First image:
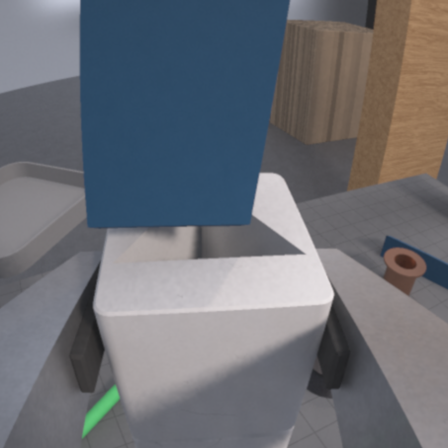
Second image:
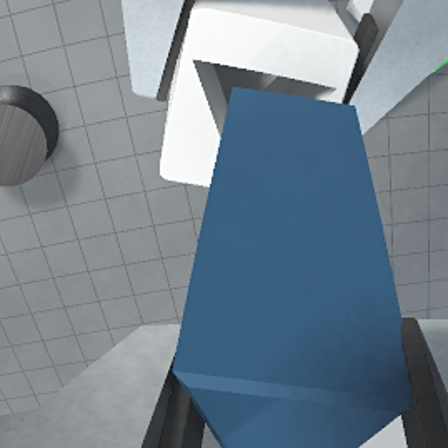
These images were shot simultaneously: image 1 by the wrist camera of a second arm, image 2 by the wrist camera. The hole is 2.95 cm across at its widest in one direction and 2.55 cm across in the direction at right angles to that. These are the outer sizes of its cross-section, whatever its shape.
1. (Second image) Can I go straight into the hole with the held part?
Not yet. Tilt the held part's rear end 5 degrees to the right and 3 degrees further from the camera, pivoting on its tip. Roll it 5 degrees clockwise, as seen from its rear end. Shift the held part 5.9 mm to the left and 2.7 mm nearer to the camera. Then push it straight in.
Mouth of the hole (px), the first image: (206, 226)
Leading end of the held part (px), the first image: (166, 205)
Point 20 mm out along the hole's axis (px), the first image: (206, 110)
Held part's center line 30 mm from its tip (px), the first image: (179, 12)
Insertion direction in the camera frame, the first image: [-0.01, 0.76, 0.65]
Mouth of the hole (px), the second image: (255, 111)
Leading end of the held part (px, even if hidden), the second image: (288, 126)
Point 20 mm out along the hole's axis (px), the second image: (261, 153)
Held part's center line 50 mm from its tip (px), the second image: (287, 259)
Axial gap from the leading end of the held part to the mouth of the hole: 4.3 mm
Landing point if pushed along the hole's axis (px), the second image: (286, 118)
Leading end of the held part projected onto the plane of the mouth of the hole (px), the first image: (167, 227)
